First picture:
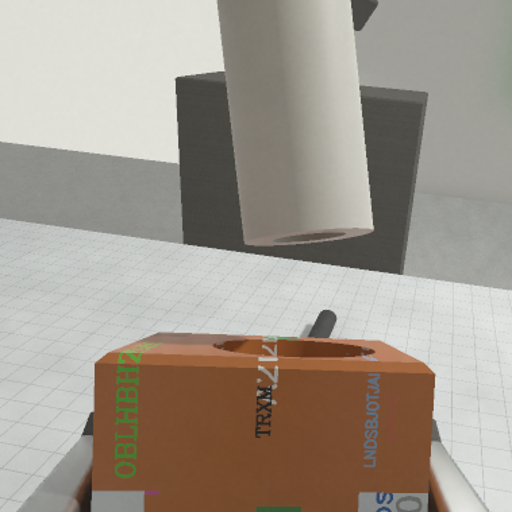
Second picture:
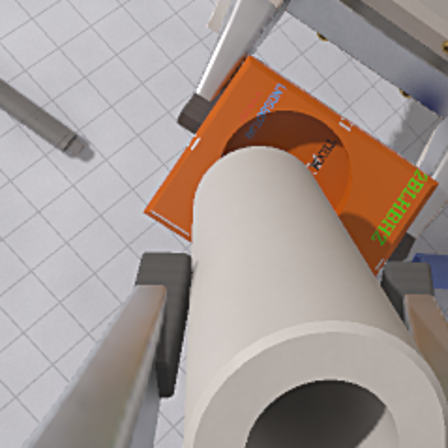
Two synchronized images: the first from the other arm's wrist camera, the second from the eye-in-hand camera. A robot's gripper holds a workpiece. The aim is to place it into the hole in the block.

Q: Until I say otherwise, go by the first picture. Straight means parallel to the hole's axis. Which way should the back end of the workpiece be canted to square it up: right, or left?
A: It should be canted right.
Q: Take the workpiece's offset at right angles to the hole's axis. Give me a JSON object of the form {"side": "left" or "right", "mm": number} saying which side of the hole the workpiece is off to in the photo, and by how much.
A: {"side": "right", "mm": 2}
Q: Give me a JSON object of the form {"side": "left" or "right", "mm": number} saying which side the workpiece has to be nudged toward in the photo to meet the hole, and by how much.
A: {"side": "left", "mm": 2}
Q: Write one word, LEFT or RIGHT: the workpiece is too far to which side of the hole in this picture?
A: RIGHT
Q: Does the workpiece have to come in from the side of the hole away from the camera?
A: Yes
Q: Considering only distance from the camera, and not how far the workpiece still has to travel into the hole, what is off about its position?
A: It is too far from the camera
